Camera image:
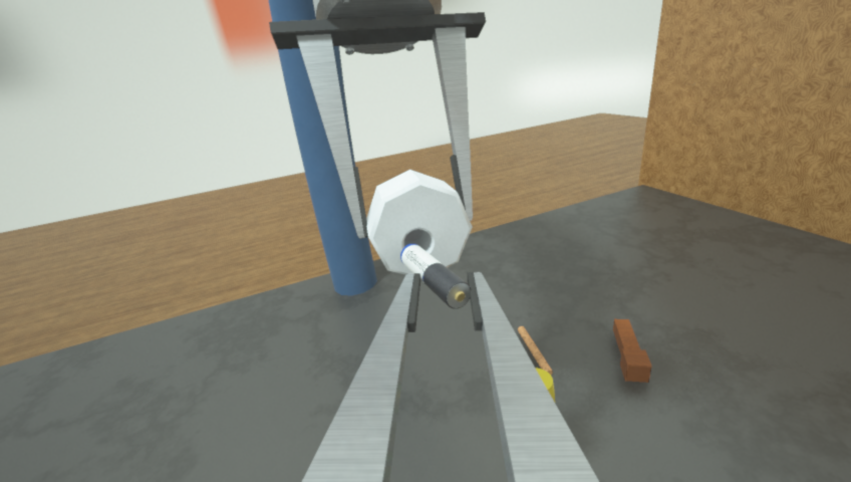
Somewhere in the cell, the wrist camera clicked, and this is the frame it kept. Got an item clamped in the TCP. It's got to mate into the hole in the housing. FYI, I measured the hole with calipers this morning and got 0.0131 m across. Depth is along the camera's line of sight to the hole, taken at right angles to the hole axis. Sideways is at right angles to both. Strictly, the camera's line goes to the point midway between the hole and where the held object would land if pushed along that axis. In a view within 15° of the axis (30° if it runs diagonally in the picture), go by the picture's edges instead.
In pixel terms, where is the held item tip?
[410, 254]
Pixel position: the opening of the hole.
[418, 243]
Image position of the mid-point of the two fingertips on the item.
[443, 276]
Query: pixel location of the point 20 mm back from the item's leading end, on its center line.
[429, 270]
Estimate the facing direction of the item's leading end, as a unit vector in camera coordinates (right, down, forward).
[-0.44, -0.30, 0.85]
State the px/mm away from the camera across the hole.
2.0
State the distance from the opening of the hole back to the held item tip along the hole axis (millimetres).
2.3
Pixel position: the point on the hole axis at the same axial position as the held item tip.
[419, 245]
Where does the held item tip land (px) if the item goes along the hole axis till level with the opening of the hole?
[410, 252]
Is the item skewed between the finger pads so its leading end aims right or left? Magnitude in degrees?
27° left
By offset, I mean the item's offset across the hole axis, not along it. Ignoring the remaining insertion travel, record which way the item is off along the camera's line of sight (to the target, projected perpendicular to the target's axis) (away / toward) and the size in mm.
Away, 2.4 mm
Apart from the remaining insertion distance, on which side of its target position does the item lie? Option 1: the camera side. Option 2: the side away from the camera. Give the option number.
2
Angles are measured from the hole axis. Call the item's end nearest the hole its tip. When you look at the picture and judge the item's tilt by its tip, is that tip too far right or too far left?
The tip is too far left.
